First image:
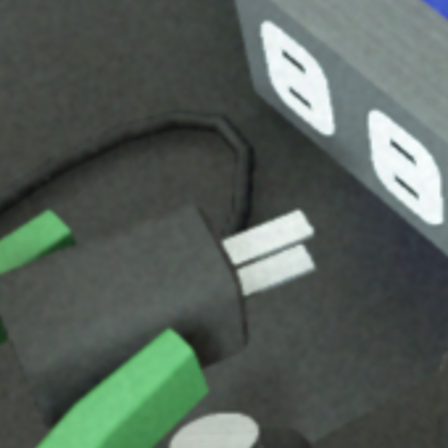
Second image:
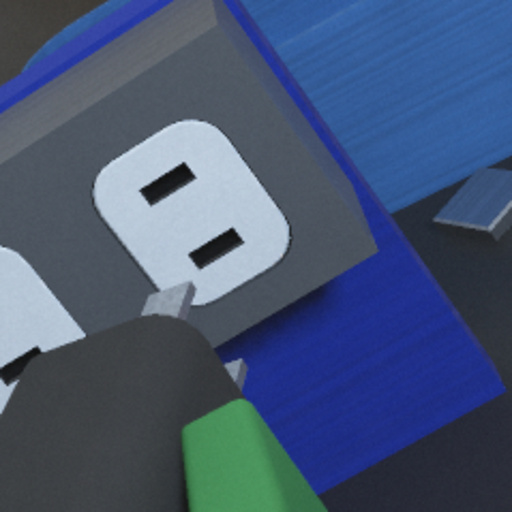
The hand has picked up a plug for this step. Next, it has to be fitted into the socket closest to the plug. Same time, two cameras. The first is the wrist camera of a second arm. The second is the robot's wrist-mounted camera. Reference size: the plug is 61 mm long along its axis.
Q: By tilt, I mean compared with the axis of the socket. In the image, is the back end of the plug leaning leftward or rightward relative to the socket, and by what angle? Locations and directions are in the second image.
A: Leftward, 16°
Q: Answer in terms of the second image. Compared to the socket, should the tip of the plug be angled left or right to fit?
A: Left.
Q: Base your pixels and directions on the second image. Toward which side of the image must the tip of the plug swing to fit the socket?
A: Left
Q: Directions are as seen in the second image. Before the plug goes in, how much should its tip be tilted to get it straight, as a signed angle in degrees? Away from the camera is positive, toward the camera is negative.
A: +4°
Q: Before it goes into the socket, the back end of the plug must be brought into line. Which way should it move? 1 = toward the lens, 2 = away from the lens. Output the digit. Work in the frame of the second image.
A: 1
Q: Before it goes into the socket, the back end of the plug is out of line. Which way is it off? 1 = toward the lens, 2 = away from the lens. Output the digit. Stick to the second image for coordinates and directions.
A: 2
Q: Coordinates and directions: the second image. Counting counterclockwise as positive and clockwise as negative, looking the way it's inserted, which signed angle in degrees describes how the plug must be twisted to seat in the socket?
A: 3°
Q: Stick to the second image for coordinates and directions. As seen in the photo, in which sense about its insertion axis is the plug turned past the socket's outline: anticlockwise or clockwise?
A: clockwise
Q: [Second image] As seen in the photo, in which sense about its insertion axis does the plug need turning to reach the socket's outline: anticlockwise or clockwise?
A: anticlockwise
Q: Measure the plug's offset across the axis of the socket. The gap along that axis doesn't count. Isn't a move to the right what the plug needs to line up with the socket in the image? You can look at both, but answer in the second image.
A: Yes
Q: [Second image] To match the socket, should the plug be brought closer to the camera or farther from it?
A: Closer
